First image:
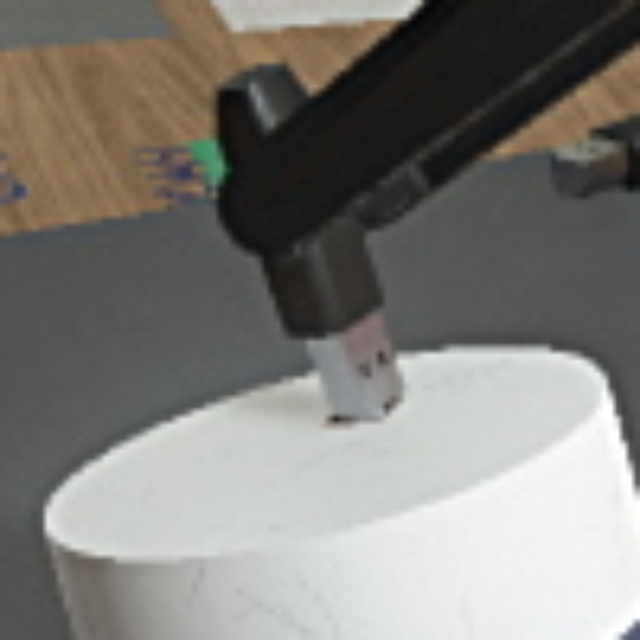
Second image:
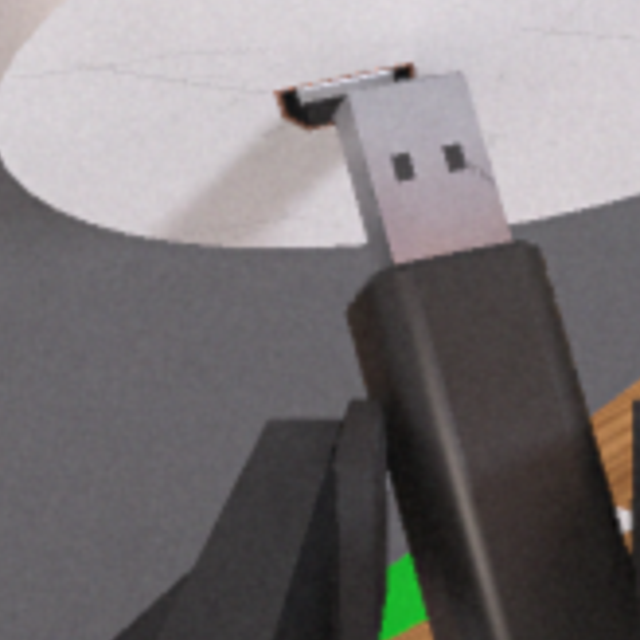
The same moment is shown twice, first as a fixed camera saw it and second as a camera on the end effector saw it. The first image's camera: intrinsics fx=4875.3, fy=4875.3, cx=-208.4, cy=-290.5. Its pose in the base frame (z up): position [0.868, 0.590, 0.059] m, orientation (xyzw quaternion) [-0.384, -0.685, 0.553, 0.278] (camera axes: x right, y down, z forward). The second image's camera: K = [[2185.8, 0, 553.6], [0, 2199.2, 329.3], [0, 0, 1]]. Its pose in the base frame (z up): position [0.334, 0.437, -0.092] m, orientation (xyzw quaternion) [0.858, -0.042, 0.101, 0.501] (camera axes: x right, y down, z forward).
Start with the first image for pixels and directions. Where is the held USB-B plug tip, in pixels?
(367, 406)

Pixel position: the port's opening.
(362, 412)

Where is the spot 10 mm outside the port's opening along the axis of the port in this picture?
(343, 338)

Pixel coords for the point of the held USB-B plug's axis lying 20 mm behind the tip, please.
(316, 262)

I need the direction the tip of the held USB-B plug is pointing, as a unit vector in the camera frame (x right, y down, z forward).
[0.34, 0.93, 0.12]

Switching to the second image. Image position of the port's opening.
(348, 99)

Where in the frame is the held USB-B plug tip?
(392, 99)

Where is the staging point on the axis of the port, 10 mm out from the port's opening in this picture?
(379, 240)

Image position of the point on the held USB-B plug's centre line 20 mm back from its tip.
(473, 391)

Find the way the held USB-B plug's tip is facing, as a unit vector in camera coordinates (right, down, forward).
[-0.27, -0.95, 0.18]

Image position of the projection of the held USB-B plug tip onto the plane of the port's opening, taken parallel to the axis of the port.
(387, 78)

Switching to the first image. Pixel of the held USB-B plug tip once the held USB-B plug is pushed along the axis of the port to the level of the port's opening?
(370, 417)

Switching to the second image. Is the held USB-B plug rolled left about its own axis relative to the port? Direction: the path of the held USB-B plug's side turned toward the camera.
No

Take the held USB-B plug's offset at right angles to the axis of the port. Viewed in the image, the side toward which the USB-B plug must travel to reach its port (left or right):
Left

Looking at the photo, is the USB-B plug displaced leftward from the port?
No

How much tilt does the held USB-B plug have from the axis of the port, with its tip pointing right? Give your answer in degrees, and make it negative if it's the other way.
-3

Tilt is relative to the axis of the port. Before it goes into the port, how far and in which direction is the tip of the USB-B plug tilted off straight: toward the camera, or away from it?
3° toward the camera

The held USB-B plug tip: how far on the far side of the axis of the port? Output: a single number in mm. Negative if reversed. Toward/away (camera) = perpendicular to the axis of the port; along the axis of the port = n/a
-2.3

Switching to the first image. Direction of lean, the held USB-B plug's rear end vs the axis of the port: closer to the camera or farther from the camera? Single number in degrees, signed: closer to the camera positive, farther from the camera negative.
1
